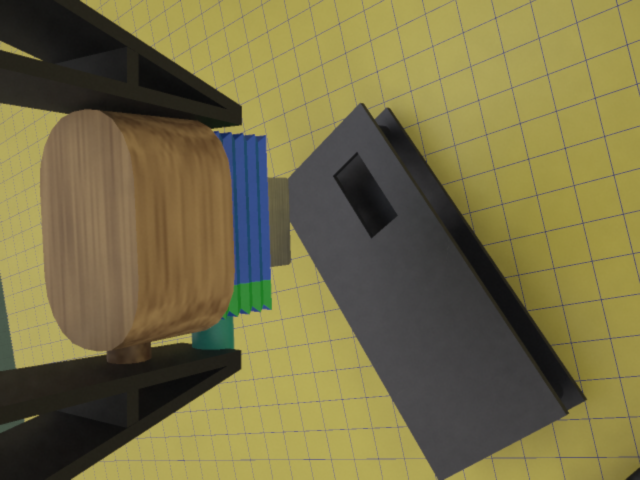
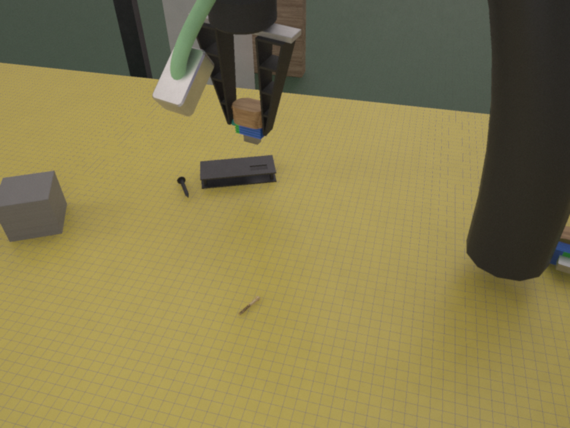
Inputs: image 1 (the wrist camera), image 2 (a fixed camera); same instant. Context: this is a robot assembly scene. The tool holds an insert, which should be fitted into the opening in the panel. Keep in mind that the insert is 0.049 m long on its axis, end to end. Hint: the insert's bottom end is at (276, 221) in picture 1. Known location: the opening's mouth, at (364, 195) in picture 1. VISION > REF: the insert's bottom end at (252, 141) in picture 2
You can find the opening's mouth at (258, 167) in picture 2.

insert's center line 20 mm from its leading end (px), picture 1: (211, 224)
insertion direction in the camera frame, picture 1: [0.63, -0.06, 0.78]
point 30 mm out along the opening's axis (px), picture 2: (257, 147)
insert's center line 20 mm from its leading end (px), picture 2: (251, 127)
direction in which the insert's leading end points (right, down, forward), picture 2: [0.02, 0.77, 0.64]
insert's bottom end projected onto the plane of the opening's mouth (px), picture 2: (254, 166)
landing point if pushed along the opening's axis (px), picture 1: (366, 216)
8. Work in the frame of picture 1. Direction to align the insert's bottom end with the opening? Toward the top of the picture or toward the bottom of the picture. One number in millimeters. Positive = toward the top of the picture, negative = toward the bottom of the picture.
5.9
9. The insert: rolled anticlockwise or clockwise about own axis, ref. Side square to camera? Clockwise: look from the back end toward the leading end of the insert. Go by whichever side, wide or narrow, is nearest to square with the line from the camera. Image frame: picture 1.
clockwise
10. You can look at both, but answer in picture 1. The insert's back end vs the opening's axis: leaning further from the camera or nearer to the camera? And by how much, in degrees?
0.0 deg
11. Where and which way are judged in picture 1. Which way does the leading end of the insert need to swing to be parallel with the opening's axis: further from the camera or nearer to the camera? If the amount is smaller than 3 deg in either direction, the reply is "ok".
ok
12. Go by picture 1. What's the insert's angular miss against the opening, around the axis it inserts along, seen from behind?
35.4 degrees clockwise
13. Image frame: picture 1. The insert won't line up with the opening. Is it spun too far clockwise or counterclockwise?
It's spun 35.4° too far clockwise.
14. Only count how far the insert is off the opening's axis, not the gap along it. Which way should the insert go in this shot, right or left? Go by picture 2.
It should go right.
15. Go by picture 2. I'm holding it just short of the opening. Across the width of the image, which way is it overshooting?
To the left.
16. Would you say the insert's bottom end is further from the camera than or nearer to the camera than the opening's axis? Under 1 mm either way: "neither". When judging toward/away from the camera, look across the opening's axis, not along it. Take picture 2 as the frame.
further
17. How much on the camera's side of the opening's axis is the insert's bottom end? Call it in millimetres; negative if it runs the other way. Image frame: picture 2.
-2.7
